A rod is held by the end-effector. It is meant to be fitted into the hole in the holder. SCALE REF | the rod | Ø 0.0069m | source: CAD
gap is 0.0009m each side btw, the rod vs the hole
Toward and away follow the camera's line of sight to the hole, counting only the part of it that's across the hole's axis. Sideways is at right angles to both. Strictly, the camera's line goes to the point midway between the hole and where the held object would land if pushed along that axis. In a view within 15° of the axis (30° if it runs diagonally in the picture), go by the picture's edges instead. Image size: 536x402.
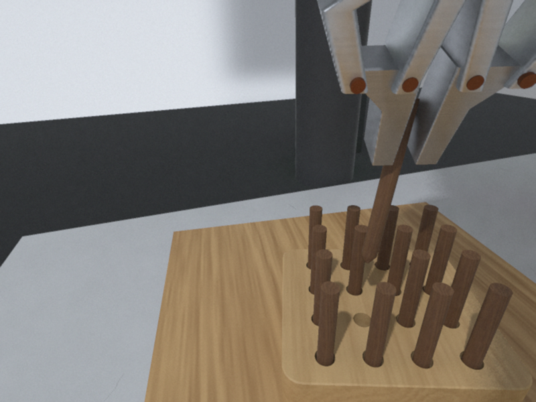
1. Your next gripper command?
Tilt the rod's upper end 5° left and 8° closer to the camera, pivoting on its leading end. Move the rod 1.8 mm right and 6.9 mm closer to the camera. Then guide it straight in.
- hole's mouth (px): [362, 319]
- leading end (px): [367, 262]
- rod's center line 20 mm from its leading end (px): [377, 222]
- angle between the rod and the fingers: 28°
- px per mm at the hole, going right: 2.2
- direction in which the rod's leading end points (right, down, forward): [-0.11, 0.92, 0.37]

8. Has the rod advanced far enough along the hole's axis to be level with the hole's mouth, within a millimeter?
no
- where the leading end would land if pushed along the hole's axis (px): [360, 308]
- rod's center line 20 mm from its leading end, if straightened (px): [372, 224]
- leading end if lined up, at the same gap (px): [369, 272]
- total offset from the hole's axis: 7.1 mm
